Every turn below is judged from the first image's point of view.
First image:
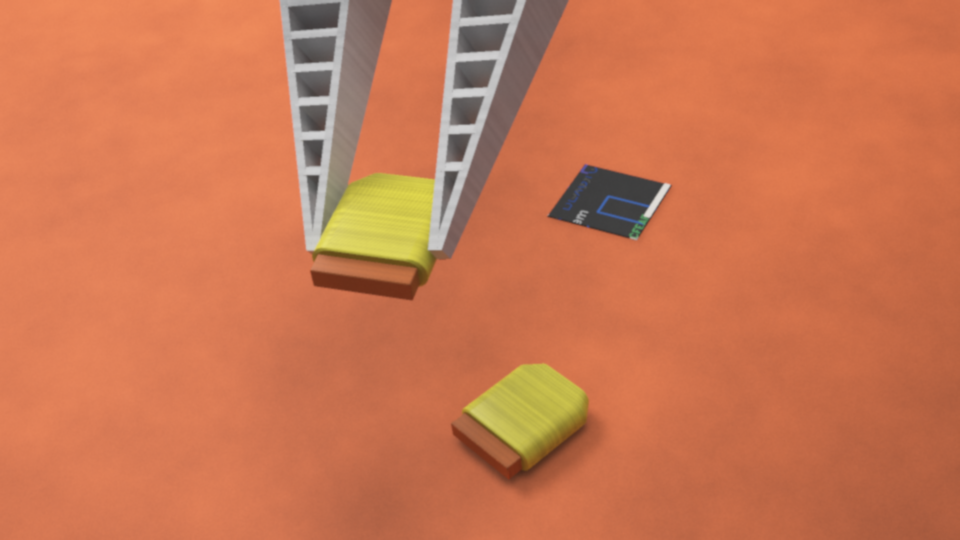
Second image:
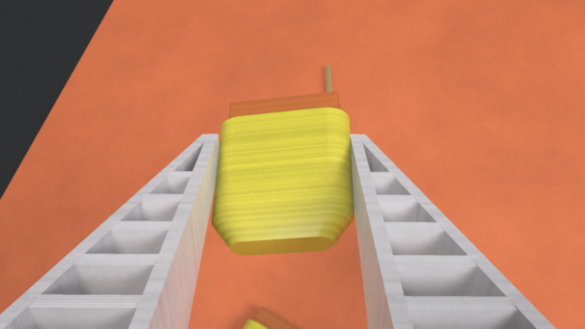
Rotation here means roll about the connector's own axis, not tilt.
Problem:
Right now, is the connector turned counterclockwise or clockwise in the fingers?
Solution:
Clockwise
